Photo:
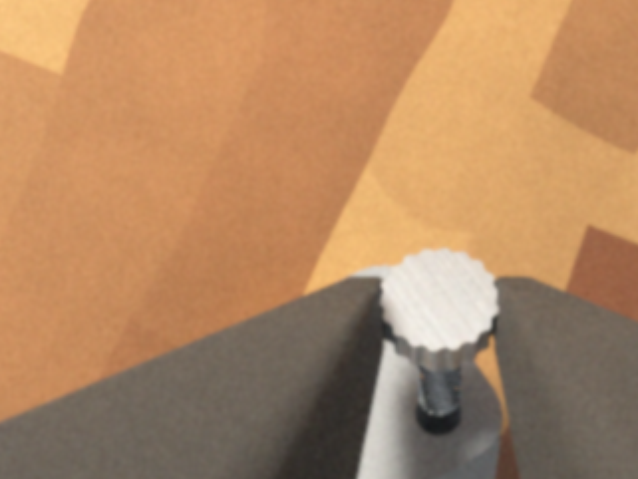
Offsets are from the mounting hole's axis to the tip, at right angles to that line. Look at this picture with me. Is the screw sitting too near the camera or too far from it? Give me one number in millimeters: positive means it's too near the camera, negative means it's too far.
-2 mm

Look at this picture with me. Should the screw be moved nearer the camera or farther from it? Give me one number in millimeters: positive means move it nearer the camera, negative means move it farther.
+2 mm

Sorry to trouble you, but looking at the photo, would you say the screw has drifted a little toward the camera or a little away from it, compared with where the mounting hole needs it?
away
